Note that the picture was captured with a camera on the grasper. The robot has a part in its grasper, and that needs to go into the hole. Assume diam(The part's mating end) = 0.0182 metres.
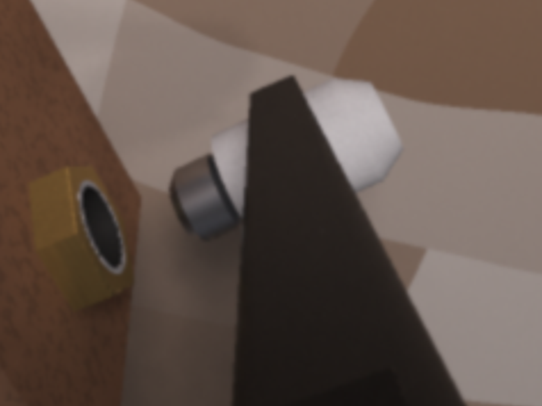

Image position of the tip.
(181, 209)
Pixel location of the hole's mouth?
(102, 226)
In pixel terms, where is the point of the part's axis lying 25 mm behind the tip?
(279, 164)
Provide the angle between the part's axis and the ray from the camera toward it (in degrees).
75
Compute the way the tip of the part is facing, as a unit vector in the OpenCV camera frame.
[-0.88, 0.44, 0.17]
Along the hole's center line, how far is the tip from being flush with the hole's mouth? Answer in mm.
13.3 mm
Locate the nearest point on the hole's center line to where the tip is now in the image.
(158, 203)
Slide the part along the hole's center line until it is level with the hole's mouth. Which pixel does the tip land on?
(130, 230)
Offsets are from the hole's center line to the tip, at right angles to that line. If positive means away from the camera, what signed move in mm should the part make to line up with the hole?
-17.5 mm
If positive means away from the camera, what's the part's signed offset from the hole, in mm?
+17.5 mm
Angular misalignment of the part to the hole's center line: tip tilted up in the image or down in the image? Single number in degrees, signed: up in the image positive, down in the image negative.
-2
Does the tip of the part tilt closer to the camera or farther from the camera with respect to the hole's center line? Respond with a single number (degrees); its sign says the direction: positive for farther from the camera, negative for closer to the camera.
1
